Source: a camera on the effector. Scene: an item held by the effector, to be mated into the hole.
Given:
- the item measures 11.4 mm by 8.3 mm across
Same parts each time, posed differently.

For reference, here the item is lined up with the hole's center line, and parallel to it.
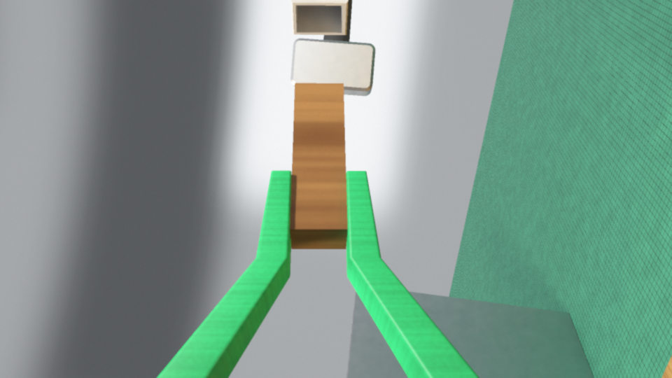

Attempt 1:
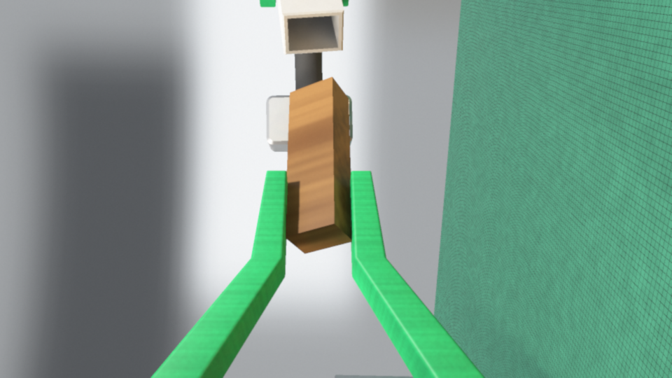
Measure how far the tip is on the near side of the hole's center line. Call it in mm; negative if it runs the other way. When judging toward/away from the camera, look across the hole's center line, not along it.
-9.0

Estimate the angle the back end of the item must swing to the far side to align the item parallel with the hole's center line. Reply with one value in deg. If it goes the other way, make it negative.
-7.5

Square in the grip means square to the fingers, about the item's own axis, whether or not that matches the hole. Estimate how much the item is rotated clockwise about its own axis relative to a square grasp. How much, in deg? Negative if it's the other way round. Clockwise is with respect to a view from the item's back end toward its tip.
-28.8

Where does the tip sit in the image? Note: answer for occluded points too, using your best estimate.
x=319, y=95

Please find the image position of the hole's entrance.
x=313, y=33

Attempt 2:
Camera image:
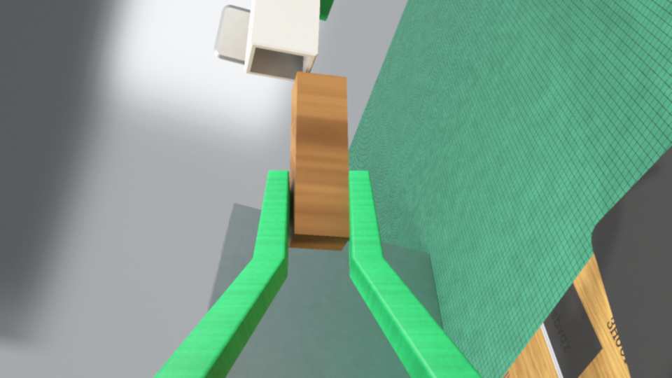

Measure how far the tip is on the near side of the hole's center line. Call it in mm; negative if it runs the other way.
-6.0

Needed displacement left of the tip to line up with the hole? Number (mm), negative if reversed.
9.1

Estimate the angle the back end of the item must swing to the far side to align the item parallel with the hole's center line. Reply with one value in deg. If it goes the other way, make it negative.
-0.5

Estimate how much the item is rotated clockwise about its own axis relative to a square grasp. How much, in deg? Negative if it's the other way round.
11.0

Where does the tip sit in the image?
x=318, y=84

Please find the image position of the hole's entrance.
x=279, y=64
